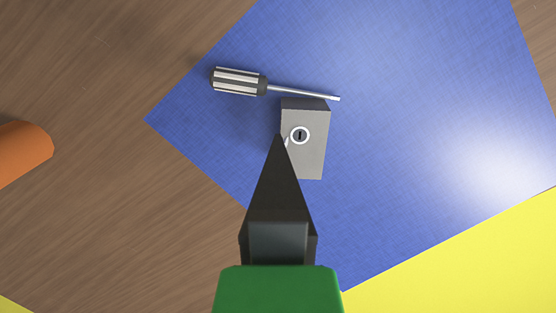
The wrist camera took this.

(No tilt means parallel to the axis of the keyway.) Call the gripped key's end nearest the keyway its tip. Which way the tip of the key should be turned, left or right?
It should be turned to the left.
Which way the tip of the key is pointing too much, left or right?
It points too much to the right.
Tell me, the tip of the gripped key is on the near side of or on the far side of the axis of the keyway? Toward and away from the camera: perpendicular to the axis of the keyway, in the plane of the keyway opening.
Near side
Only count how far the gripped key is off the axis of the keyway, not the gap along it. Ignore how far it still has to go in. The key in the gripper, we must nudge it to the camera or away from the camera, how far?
Away from the camera, 5.4 mm.
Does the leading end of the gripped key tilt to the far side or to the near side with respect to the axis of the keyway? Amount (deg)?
Far side, 8.0 degrees
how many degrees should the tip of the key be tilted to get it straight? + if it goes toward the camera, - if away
+8.0°
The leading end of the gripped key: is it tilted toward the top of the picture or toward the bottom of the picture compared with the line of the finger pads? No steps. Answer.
Down
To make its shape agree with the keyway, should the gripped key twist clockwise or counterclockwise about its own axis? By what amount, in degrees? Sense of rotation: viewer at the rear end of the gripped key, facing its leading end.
Unclear from this view: probably between 16.0 degrees clockwise and 14.0 degrees counterclockwise. I'd look again from closer, or from another side.
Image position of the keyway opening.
[299, 135]
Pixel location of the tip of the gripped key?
[287, 138]
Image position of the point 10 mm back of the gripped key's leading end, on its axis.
[285, 142]
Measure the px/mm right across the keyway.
1.0
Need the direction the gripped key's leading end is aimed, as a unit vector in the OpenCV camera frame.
[0.19, -0.36, 0.91]
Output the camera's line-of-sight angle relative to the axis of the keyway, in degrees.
23.7 degrees
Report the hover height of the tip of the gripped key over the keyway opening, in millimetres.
16.0 mm
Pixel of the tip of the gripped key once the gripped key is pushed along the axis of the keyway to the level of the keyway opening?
[286, 132]
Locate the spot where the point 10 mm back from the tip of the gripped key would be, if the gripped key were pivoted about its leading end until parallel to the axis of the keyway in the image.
[287, 143]
